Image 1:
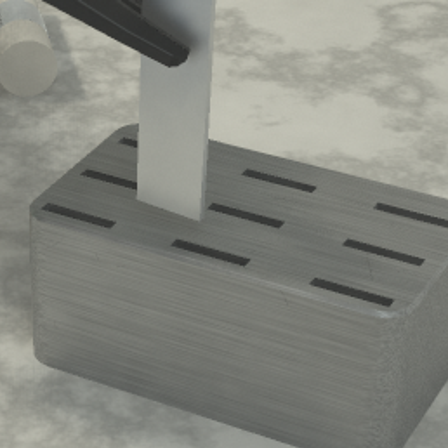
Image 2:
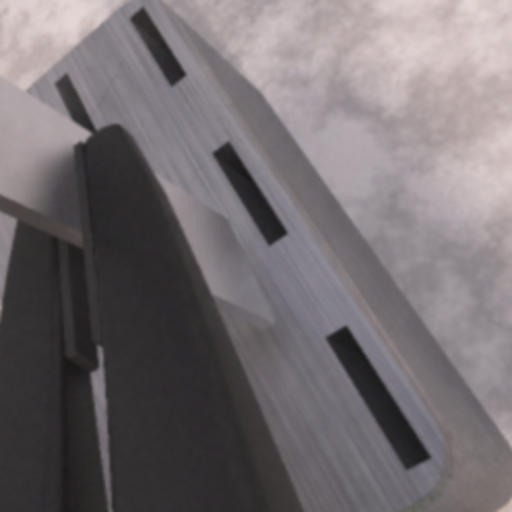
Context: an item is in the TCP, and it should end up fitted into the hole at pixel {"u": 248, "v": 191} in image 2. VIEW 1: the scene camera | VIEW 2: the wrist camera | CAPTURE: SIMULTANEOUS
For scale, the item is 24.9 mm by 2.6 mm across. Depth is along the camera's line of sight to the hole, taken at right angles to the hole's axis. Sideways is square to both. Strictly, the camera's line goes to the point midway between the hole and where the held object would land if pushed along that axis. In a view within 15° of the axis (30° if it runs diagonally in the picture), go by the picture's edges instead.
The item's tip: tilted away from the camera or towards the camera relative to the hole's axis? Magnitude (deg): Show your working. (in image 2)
Tip at (246, 272)
50 mm back along its center line: (112, 199)
If it were straight, that would be at (114, 203)
The difference has a component of 3.2 px away from the camera
At about 4.95 px/mm, that's 3.2 / 4.95 = 0.6 mm
Its rear end leans asin(0.6 / 50) = 1° that way, so its tip points towards the camera
Final answer: 1° towards

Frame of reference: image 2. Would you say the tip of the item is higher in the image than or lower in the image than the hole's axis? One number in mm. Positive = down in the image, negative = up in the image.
14.9

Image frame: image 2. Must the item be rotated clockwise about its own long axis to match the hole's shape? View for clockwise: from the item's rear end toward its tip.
No

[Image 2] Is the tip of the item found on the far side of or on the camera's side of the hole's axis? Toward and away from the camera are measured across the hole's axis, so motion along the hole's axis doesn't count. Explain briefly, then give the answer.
Image 2: tip at (246, 272), hole at (248, 191)
Image 1: tip at (169, 209), hole at (210, 252)
Let g be the gap along the axis, d the offset away from image 2's camera, and s the offset downward in image 2
s ≈ 14.9 mm
In image 2 it looks -9.6 mm out along the axis: 0.5 g + 0.86 d - 0.07 s = -9.6
In image 1 it looks 13.8 mm out along the axis: 0.85 g + 0.52 s = 13.8
Solving: g = 7.1 mm, d = -14.1 mm
Final answer: Camera's side

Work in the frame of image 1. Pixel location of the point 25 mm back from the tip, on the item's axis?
(172, 142)

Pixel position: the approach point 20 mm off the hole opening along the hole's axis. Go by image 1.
(212, 199)

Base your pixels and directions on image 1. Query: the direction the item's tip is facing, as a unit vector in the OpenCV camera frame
[0.00, 0.79, 0.61]

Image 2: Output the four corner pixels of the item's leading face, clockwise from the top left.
(218, 225), (228, 219), (276, 324), (265, 329)

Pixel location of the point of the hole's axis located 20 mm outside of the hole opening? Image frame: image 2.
(206, 162)

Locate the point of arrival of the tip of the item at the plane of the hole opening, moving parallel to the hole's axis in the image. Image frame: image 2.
(260, 280)

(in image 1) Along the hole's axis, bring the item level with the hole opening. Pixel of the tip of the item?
(169, 227)
